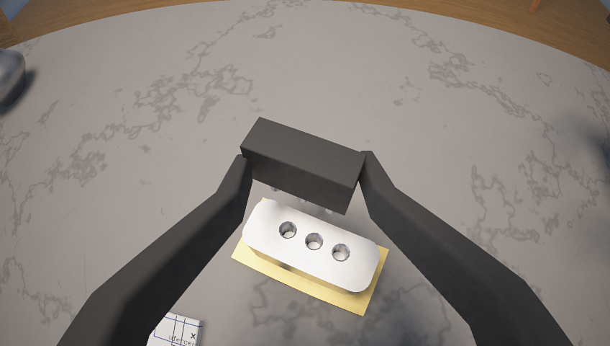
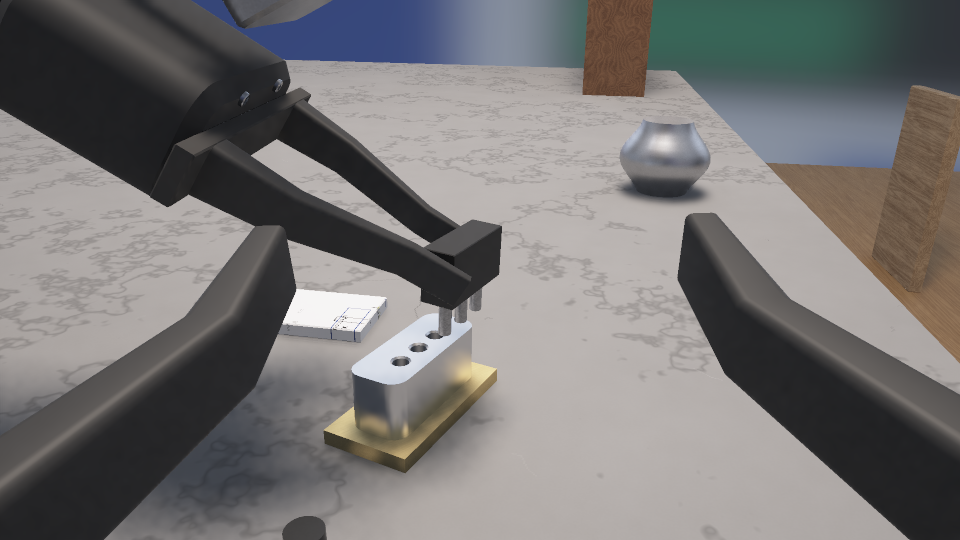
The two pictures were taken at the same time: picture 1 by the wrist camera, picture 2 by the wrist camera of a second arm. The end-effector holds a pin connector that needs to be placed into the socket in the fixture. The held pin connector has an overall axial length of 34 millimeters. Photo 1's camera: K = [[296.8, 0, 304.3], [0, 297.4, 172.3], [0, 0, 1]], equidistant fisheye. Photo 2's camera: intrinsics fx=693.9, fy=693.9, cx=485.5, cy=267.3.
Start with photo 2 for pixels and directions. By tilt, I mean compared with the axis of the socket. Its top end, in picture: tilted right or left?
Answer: right

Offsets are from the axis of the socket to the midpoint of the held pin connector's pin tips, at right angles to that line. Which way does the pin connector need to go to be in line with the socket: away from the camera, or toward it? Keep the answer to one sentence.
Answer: It needs to go toward the camera.

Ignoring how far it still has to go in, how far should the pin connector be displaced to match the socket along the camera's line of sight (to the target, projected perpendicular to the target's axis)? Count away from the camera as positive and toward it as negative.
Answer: -2.4 mm

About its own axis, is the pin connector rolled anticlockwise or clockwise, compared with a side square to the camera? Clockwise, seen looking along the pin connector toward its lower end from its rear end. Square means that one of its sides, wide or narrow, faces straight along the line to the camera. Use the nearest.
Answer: Clockwise

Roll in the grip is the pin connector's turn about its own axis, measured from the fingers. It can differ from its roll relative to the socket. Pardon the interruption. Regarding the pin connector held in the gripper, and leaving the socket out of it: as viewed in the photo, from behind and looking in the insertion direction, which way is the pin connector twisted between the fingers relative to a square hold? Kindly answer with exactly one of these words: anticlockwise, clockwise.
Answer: clockwise

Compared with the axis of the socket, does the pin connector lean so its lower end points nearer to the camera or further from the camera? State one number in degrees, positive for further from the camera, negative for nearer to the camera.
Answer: 1

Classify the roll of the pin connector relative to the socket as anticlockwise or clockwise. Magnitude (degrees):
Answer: 1° anticlockwise
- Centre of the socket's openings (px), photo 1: (314, 241)
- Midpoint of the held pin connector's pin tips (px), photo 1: (302, 197)
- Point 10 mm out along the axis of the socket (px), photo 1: (314, 235)
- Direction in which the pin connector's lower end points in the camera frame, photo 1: [0.00, 0.49, 0.87]
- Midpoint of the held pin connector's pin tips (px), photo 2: (460, 320)
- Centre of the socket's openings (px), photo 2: (418, 347)
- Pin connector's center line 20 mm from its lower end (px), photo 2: (462, 272)
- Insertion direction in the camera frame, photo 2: [-0.01, 0.93, 0.37]
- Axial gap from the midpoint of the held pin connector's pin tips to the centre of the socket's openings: 9.9 mm
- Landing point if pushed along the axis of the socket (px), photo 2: (460, 343)
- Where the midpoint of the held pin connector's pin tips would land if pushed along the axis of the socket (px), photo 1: (303, 206)

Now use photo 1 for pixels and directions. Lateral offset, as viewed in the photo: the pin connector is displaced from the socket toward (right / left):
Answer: Left

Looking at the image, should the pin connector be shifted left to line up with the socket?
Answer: No
